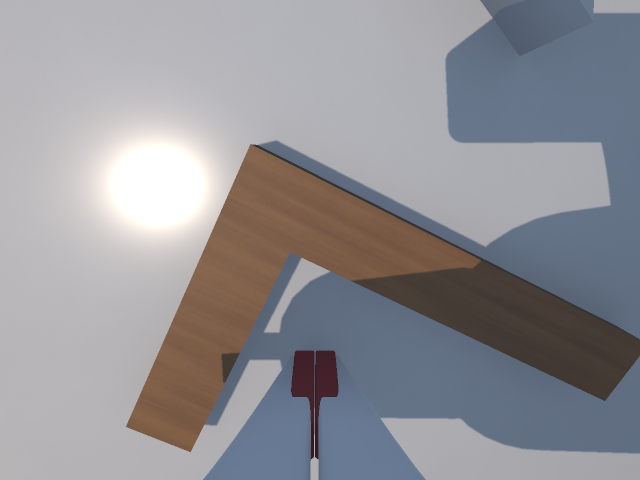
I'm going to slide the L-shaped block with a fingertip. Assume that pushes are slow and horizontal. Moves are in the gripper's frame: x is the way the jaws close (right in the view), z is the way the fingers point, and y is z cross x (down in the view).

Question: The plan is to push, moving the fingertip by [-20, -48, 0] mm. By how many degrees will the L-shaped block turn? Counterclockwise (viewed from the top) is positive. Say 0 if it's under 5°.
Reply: -18
